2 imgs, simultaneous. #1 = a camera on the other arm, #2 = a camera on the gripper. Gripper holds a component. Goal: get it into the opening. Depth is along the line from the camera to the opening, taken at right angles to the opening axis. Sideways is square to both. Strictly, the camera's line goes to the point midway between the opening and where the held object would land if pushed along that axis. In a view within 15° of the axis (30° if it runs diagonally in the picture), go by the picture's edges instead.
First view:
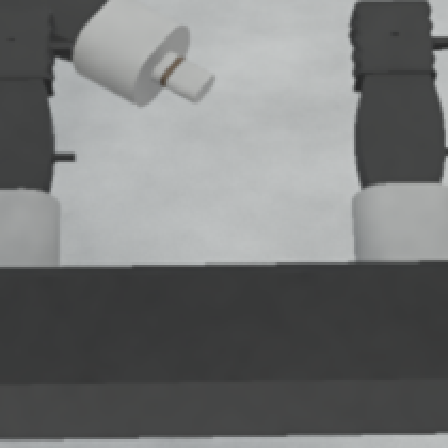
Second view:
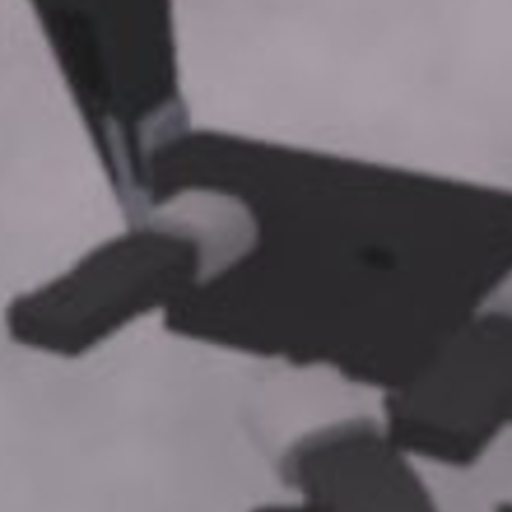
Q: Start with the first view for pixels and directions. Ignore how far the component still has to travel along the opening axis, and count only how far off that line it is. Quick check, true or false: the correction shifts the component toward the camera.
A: True

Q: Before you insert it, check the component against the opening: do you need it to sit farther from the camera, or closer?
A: Closer

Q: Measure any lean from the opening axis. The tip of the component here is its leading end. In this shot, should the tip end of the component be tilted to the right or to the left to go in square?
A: It should be tilted to the left.

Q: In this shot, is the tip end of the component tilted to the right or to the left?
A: It's tilted to the right.

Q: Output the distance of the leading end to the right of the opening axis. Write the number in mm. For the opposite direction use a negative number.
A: 0.2

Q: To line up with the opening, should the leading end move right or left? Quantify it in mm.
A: 0.2 mm left

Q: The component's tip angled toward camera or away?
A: toward
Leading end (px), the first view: (205, 89)
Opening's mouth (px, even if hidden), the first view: (207, 277)
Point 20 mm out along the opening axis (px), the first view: (204, 138)
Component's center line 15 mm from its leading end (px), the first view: (119, 43)
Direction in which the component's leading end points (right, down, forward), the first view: [0.81, 0.51, -0.27]
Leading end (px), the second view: (267, 367)
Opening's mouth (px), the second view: (376, 259)
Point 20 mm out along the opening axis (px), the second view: (305, 317)
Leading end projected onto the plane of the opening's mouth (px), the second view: (374, 278)
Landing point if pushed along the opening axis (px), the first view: (208, 286)

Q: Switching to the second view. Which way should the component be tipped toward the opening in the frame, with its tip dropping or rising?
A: dropping

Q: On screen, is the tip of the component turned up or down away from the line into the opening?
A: up
